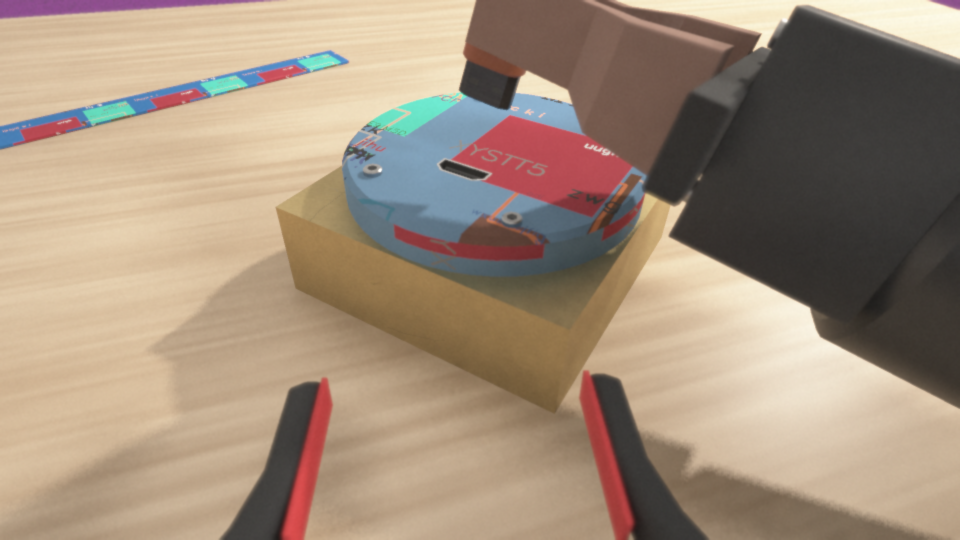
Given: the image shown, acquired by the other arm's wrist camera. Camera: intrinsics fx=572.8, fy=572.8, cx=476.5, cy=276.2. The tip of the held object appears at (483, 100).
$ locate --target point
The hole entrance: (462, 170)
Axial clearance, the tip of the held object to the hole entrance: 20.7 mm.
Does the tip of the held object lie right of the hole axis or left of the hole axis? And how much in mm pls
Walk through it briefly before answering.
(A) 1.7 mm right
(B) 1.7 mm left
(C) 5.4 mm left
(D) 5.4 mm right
Tip at (483, 100), hole at (462, 170)
Gap along the axis ≈ 20.7 mm
Pushed straight in, it lands at (481, 171)
Its miss has a component of 19.1 px right
Scale that way ≈ 3.57 px/mm
Offset = 19.1 / 3.57 = 5.4 mm
So: D
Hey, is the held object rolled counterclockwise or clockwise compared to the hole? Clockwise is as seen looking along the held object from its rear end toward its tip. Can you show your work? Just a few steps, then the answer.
Across its tip, its midline runs from (458, 90) to (508, 110)
Matched to the hole, that would run from (460, 89) to (506, 111)
So it's rolled about 11° counterclockwise
So: Counterclockwise
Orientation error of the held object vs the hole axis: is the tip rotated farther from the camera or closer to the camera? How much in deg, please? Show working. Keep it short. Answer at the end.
If it were straight, the held object would be seen about 67° from end-on
It's seen about 73° from end-on
Its rear end leans 73 - 67 = 6° farther from the camera, so its tip points closer to the camera
So: 6 degrees closer
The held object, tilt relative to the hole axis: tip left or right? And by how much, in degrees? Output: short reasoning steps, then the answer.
Tip at (483, 100)
10 mm back along its center line: (494, 61)
If it were straight, that would be at (484, 61)
The difference has a component of 10.4 px right
At about 4.06 px/mm, that's 10.4 / 4.06 = 2.6 mm
Its rear end leans asin(2.6 / 10) = 15° that way, so its tip points left
So: 15 degrees left
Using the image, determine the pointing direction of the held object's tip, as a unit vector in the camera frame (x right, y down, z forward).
[-0.28, 0.79, 0.55]
